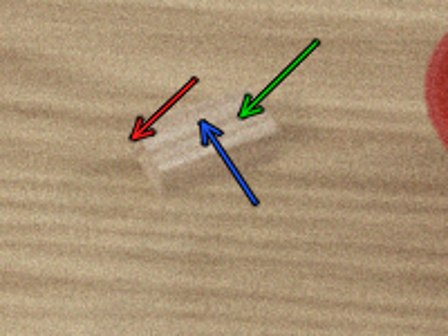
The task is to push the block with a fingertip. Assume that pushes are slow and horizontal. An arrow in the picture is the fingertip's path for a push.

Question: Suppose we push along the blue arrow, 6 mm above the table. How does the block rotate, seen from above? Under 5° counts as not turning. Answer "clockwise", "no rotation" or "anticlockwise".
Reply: anticlockwise
